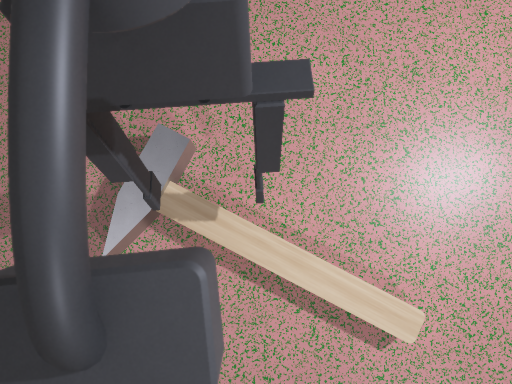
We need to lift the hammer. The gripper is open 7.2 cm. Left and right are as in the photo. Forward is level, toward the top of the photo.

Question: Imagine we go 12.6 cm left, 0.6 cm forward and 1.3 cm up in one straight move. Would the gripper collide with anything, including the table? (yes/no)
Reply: no
